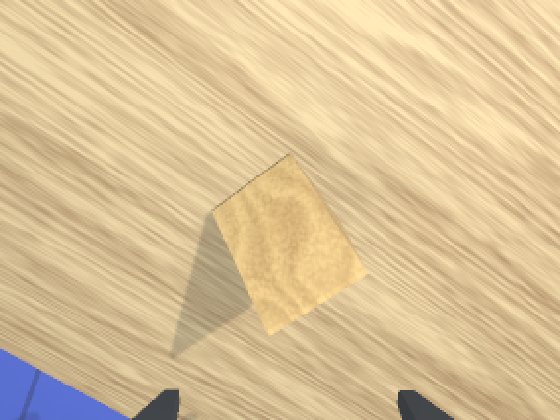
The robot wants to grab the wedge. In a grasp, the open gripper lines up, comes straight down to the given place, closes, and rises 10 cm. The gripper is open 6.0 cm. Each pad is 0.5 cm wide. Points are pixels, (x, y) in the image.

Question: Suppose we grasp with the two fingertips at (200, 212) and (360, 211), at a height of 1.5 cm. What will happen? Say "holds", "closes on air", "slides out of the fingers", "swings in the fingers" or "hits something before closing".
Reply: slides out of the fingers
